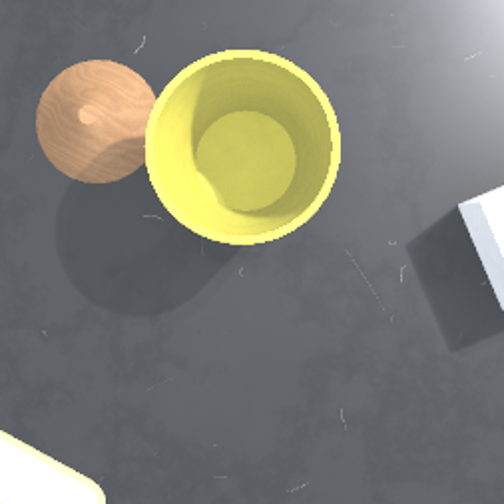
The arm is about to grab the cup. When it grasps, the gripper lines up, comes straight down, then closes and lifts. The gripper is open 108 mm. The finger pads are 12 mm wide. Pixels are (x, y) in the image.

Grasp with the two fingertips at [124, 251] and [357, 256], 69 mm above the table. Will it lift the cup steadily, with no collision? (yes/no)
no
